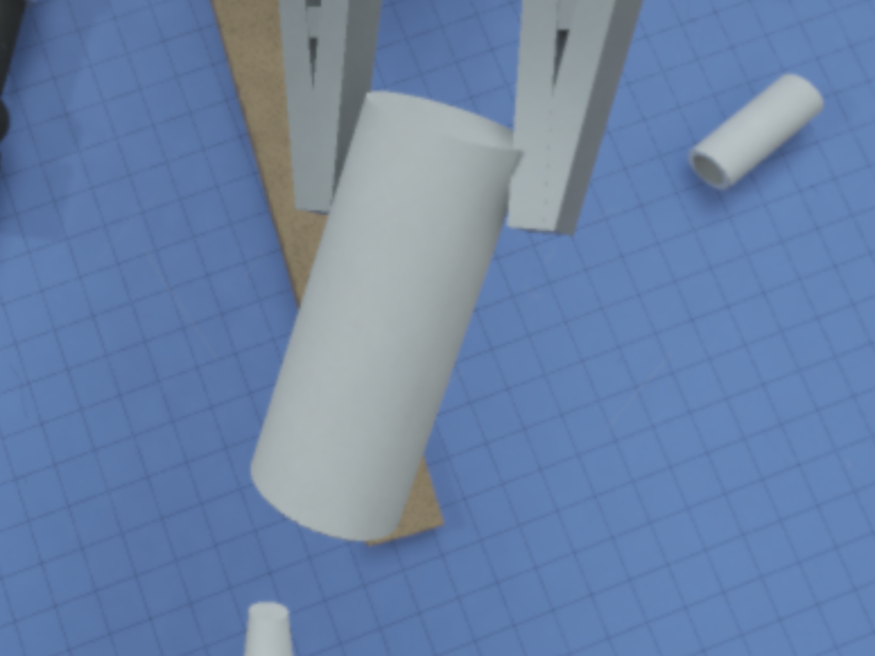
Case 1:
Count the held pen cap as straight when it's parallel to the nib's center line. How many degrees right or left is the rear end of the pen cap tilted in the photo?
16.2° right.
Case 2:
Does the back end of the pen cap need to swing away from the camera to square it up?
Yes
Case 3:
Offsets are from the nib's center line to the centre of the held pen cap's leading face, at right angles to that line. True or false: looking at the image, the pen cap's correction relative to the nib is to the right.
False
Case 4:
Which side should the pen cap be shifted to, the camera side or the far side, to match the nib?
The camera side, 18.0 mm.
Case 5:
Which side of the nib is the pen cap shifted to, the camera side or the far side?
The far side, 18.0 mm.
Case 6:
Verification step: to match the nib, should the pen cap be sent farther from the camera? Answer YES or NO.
NO
